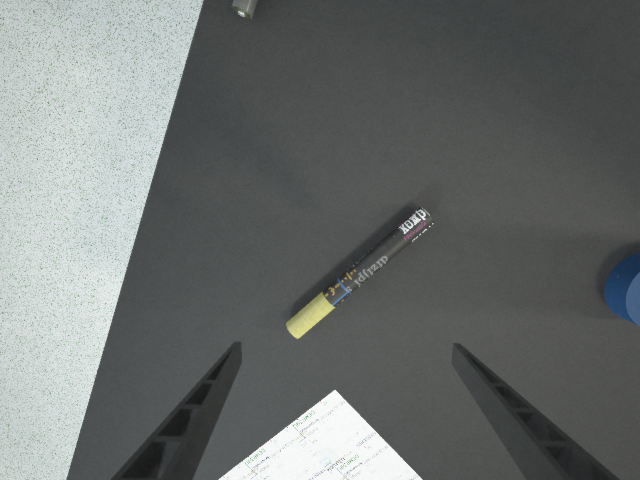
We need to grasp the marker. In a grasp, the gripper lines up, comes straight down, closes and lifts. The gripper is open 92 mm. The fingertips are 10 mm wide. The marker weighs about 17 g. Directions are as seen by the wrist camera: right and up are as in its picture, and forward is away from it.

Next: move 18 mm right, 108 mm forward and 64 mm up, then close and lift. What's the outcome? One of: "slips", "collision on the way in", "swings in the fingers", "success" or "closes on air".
collision on the way in
